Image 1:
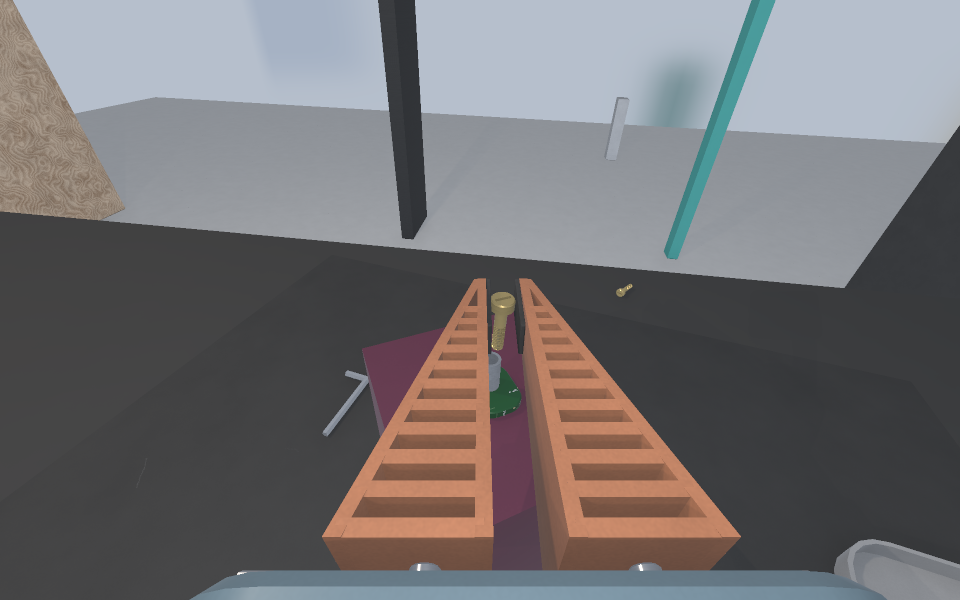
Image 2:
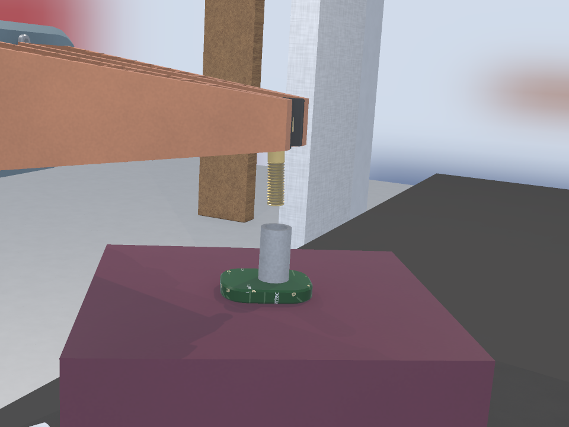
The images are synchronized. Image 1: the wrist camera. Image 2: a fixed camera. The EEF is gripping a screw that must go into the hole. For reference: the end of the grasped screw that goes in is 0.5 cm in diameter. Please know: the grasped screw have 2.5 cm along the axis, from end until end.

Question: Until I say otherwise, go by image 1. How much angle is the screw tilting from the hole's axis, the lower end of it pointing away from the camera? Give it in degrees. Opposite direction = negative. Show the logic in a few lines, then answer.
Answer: Lower end at [497, 346]
20 mm back along its center line: [501, 309]
If it were straight, that would be at [500, 307]
The difference has a component of 1.1 px closer to the camera
At about 1.59 px/mm, that's 1.1 / 1.59 = 0.7 mm
Its rear end leans asin(0.7 / 20) = 2° that way, so its lower end points farther from the camera
=> 2
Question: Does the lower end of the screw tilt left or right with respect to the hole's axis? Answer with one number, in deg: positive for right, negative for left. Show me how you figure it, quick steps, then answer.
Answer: Lower end at [497, 346]
20 mm back along its center line: [501, 309]
If it were straight, that would be at [500, 307]
The difference has a component of 1.9 px right
At about 2.63 px/mm, that's 1.9 / 2.63 = 0.7 mm
Its rear end leans asin(0.7 / 20) = 2° that way, so its lower end points left
=> -2
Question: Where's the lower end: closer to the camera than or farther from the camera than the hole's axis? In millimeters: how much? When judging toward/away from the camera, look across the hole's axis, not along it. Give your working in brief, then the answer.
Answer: Image 1: lower end at [497, 346], hole at [490, 358]
Image 2: lower end at [275, 204], hole at [276, 226]
Let g be the gap along the axis, d the offset away from image 1's camera, and s the offset to the right in image 1
s ≈ 2.3 mm
In image 1 it looks 5.3 mm out along the axis: 0.71 g + 0.7 d - 0.01 s = 5.3
In image 2 it looks 6.4 mm out along the axis: 0.97 g - 0.09 d - 0.22 s = 6.4
Solving: g = 7.2 mm, d = 0.4 mm
=> 0.4 mm farther
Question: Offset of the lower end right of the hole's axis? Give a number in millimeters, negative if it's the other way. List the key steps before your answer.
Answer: Lower end at [497, 346], hole at [490, 358]
Gap along the axis ≈ 7.1 mm
Pushed straight in, it lands at [496, 358]
Its miss has a component of 5.5 px right
Scale that way ≈ 2.36 px/mm
Offset = 5.5 / 2.36 = 2.3 mm
=> 2.3
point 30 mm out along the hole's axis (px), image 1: [494, 301]
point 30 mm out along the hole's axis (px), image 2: [282, 122]
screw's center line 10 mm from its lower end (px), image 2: [276, 169]
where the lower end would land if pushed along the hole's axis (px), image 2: [274, 228]
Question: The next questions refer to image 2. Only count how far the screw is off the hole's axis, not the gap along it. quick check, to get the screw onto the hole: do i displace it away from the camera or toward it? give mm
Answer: away from the camera, 2.3 mm
